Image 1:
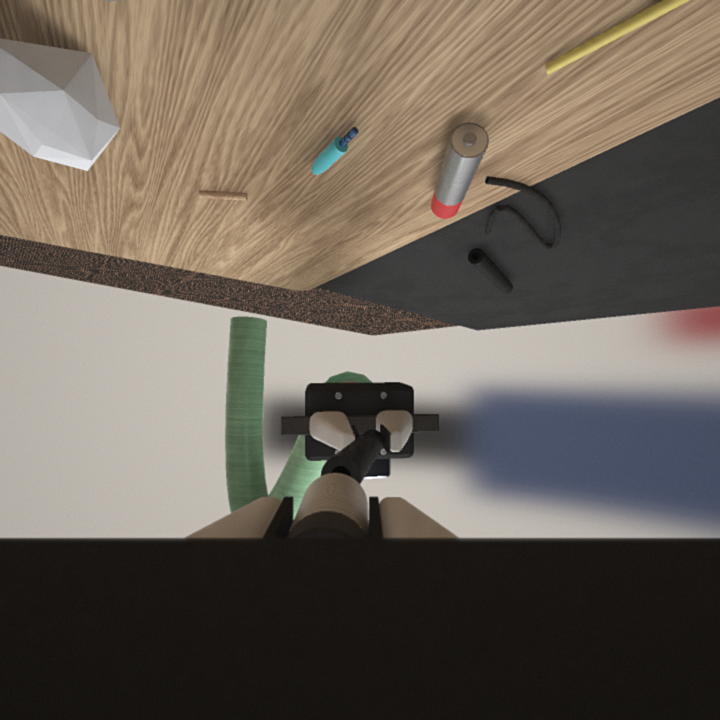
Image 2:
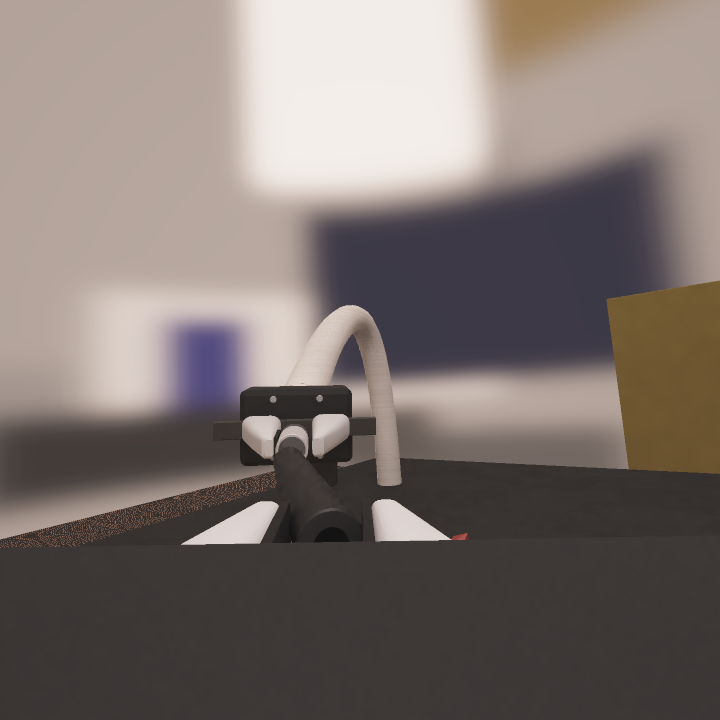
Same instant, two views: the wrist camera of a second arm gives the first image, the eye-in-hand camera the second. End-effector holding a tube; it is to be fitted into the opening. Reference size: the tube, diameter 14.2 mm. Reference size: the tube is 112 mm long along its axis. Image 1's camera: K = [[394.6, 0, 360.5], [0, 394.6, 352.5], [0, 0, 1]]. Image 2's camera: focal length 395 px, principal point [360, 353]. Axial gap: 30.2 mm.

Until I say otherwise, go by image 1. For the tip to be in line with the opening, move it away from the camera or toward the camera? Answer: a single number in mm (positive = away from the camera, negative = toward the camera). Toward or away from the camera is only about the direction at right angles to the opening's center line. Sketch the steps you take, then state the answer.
Tip at [340, 476], opening at [335, 505]
Gap along the axis ≈ 30.2 mm
Pushed straight in, it lands at [334, 511]
Its miss has a component of 6.1 px away from the camera
Scale that way ≈ 3.72 px/mm
Offset = 6.1 / 3.72 = 1.6 mm
So: -1.6
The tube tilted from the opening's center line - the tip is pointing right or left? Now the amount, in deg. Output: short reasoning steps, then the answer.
Tip at [340, 476]
50 mm back along its center line: [359, 455]
If it were straight, that would be at [346, 443]
The difference has a component of 15.3 px right
At about 2.12 px/mm, that's 15.3 / 2.12 = 7.2 mm
Its tail end leans asin(7.2 / 50) = 8° that way, so its tip points left
So: left, 8°
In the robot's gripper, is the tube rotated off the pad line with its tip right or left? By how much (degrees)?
left, 14°
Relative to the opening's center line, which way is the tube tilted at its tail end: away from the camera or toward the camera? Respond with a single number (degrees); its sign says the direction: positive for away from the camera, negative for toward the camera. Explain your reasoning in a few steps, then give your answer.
Tip at [340, 476]
50 mm back along its center line: [359, 455]
If it were straight, that would be at [346, 443]
The difference has a component of 9.2 px away from the camera
At about 2.12 px/mm, that's 9.2 / 2.12 = 4.3 mm
Its tail end leans asin(4.3 / 50) = 5° that way, so its tip points toward the camera
So: +5
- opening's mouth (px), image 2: [291, 450]
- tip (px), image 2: [288, 462]
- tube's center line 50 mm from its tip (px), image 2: [299, 483]
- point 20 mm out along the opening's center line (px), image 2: [289, 459]
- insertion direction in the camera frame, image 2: [-0.13, 0.01, 0.99]
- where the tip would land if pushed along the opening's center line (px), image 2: [291, 447]
